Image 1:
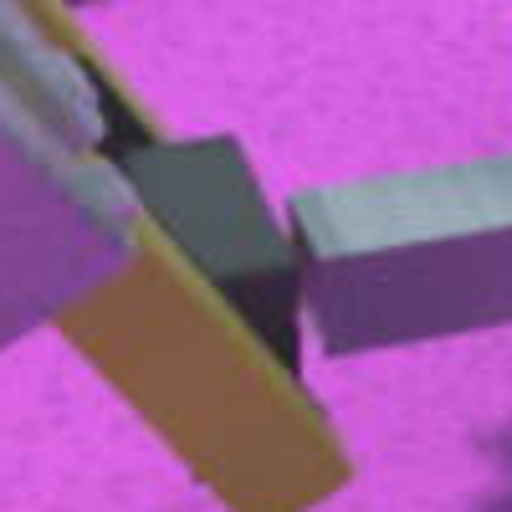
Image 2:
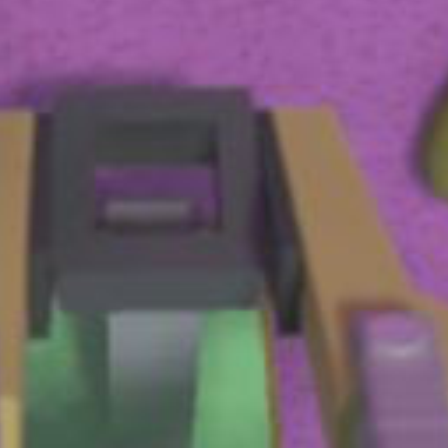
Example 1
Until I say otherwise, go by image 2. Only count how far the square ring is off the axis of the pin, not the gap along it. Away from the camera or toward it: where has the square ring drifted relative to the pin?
Away from it
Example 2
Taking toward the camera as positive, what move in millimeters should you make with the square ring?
1 mm
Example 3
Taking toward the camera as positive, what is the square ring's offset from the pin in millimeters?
-1 mm
